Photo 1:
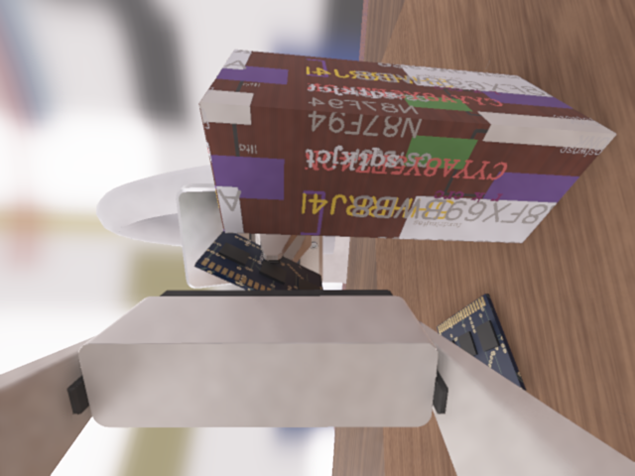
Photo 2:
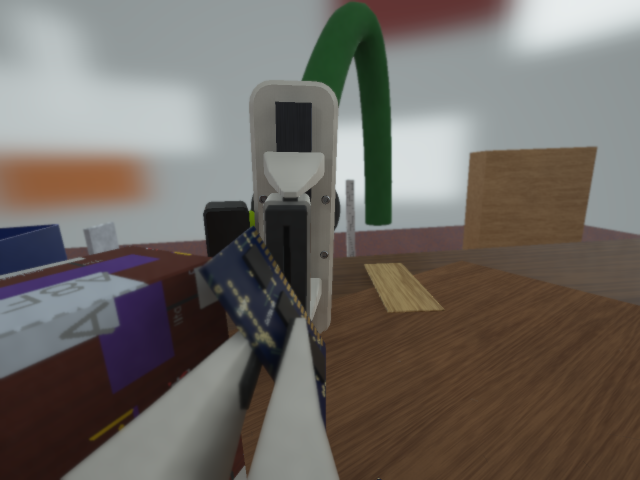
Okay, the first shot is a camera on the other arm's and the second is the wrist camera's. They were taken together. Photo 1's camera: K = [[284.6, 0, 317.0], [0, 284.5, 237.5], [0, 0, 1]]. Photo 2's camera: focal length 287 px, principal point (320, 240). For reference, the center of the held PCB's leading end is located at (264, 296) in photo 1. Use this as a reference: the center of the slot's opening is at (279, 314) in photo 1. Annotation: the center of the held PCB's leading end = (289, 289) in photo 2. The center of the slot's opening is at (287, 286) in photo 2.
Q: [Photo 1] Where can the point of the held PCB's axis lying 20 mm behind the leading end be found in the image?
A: (271, 267)
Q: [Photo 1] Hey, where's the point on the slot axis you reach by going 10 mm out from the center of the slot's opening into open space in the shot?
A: (283, 296)
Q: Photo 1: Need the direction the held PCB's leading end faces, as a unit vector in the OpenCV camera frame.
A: [0.06, 0.32, -0.95]
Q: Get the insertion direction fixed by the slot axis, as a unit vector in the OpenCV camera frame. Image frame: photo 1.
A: [0.00, 0.24, -0.97]
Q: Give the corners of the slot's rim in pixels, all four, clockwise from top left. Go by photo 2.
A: (283, 226), (289, 226), (290, 339), (285, 339)
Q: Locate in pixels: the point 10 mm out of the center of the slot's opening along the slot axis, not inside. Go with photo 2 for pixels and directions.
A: (285, 301)
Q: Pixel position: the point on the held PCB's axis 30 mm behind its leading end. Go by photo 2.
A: (270, 353)
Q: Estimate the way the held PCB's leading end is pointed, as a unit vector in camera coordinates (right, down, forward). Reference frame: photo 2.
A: [0.02, -0.25, 0.97]
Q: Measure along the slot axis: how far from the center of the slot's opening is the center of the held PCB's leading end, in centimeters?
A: 1.3 cm
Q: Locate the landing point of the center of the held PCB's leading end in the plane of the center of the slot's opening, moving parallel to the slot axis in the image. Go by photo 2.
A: (290, 271)
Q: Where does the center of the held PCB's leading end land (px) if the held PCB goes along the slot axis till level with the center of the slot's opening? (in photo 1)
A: (255, 319)
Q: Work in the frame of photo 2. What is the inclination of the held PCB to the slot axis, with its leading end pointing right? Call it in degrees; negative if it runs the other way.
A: 5
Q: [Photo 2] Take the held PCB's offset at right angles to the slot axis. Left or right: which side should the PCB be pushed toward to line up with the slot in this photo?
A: left
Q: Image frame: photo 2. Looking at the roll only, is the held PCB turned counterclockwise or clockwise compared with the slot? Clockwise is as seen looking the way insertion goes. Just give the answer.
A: Counterclockwise
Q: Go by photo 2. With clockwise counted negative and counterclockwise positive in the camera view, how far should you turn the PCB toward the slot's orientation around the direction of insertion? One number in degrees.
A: -29°
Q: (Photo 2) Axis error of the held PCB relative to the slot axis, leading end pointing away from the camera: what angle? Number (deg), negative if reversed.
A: 3
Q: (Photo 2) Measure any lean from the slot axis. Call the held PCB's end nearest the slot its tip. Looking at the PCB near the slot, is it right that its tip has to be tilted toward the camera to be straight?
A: Yes
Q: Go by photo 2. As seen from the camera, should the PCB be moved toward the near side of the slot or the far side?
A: far
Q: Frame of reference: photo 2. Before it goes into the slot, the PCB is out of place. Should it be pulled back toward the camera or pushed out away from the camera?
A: Pushed out
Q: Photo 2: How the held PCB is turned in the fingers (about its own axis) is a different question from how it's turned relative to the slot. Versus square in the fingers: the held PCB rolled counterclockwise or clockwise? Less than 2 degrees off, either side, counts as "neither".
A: Counterclockwise
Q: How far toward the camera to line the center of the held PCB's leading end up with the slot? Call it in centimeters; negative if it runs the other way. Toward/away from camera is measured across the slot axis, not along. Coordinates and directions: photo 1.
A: 0.3
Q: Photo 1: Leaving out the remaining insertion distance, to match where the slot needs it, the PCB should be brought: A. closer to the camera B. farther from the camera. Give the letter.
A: A
